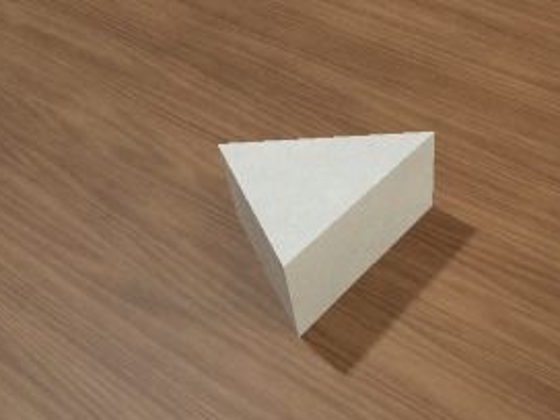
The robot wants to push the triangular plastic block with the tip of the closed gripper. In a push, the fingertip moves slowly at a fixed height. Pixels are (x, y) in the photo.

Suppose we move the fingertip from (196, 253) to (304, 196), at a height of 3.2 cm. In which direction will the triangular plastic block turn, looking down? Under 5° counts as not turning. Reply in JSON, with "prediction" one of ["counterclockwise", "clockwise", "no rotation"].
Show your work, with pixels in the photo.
In the photo, it goes mostly right.
The center of mass is at (320, 214). Projected to the push's height, it's at (316, 189).
The push's line passes through the center of mass.
Pushing right, through the center of mass, slides it with almost no turn.
Answer: {"prediction": "no rotation"}
